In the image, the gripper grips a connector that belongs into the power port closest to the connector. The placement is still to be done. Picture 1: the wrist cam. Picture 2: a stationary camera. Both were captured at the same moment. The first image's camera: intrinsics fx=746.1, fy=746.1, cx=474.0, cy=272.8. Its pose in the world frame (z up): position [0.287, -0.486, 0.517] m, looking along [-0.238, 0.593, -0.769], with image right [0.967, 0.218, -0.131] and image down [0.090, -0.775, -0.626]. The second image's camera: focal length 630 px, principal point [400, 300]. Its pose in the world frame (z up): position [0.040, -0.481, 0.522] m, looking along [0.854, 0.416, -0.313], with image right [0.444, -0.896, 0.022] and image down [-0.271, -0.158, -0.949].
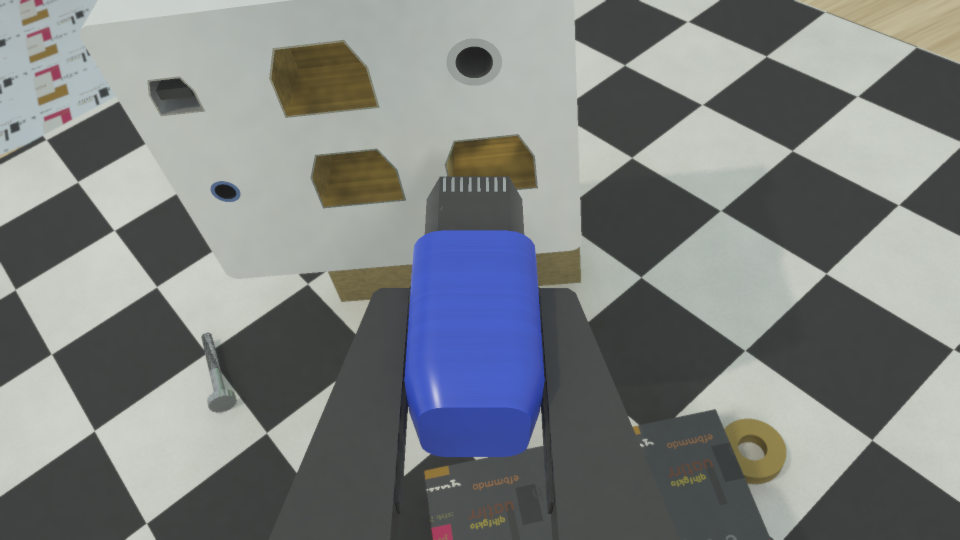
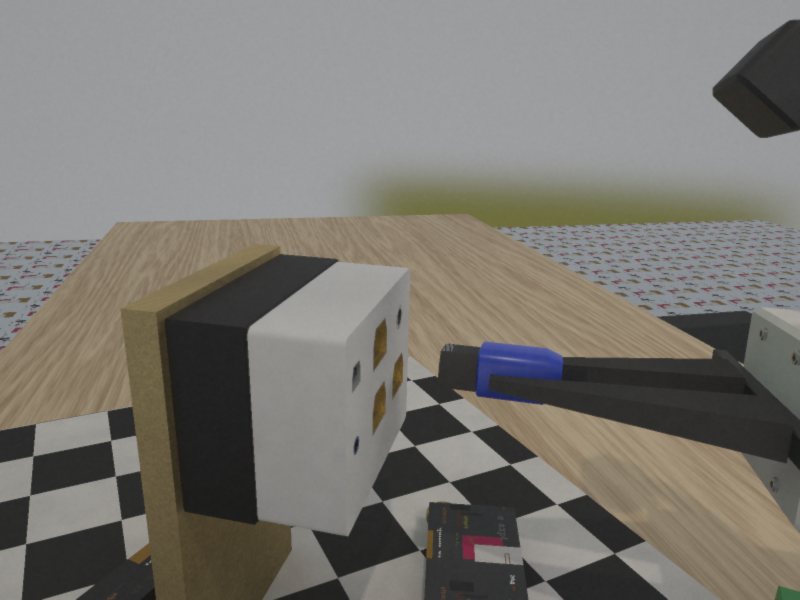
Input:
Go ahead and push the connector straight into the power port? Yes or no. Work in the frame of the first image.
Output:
No. Turn the connector 8° counterclockwise, as seen from its rear end. Shift the connector 3.1 mm right and 7.8 mm away from the camera. Then slide it straight in.

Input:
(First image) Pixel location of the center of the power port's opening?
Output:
[490, 165]

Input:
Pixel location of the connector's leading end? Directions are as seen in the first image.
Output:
[474, 203]

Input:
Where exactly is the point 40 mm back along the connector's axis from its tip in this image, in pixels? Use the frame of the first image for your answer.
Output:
[474, 398]

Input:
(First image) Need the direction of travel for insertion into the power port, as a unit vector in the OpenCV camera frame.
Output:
[0.00, -0.78, 0.63]

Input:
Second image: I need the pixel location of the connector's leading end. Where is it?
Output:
[442, 363]

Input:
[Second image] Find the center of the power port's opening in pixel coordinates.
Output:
[397, 374]

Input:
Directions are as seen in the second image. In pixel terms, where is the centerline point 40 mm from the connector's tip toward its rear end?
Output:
[545, 376]

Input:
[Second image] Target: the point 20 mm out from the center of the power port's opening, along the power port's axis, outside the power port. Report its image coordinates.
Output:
[446, 380]

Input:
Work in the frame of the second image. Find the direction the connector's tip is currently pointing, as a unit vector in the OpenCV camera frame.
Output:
[-0.97, -0.10, 0.22]

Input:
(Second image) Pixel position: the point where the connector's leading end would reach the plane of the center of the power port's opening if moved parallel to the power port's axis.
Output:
[397, 358]

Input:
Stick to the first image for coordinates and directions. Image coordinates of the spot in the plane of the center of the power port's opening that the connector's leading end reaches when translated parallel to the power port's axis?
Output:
[474, 136]
